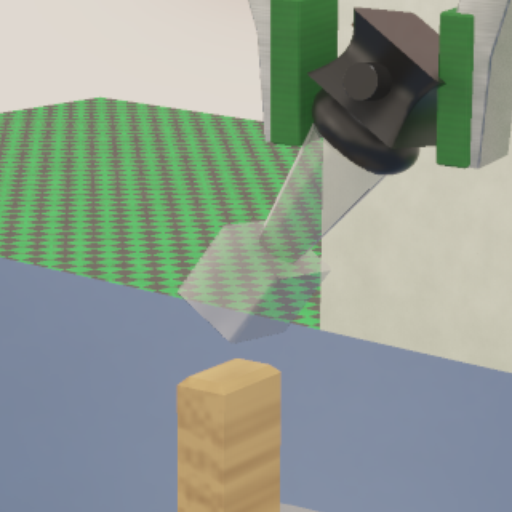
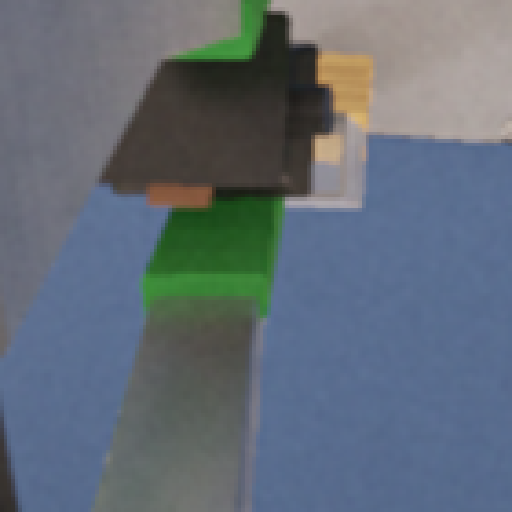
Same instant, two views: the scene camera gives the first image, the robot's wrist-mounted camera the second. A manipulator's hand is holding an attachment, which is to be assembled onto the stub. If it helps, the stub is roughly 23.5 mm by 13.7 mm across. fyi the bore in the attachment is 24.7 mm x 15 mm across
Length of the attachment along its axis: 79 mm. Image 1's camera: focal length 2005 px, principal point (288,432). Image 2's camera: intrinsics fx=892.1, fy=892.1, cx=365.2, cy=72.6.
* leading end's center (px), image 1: (231,312)
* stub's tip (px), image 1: (229,370)
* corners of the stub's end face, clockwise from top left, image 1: (188,376), (236,357), (269,364), (222,383)
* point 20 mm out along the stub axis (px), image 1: (229,288)
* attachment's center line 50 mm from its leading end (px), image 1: (352,147)
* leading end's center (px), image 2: (304,166)
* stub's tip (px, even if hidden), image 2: (318,139)
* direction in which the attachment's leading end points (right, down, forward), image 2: [0.18, 0.23, 0.96]
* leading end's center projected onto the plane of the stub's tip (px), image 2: (310,142)
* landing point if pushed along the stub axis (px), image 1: (231,367)
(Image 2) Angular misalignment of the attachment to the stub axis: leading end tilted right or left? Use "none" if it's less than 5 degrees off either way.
right
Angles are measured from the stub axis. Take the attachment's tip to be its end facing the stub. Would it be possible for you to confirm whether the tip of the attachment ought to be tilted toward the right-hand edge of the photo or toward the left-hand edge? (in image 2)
It ought to be tilted toward the left-hand edge.
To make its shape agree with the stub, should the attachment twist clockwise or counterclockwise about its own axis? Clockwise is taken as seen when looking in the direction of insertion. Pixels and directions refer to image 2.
clockwise
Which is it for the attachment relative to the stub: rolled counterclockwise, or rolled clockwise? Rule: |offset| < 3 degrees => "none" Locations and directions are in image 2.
counterclockwise
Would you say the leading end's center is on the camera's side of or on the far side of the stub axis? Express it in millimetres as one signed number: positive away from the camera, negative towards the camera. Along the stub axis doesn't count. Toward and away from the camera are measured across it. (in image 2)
1
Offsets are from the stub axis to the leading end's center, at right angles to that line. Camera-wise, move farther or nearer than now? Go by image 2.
Nearer
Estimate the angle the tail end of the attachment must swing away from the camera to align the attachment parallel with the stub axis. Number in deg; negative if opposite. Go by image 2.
32
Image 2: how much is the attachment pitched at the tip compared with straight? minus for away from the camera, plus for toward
-32°
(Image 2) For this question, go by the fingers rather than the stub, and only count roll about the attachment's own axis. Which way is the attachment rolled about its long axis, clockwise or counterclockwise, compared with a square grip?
counterclockwise
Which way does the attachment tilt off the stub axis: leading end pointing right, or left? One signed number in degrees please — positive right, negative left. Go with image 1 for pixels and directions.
-33
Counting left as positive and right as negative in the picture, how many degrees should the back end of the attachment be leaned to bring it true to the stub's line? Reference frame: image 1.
33°
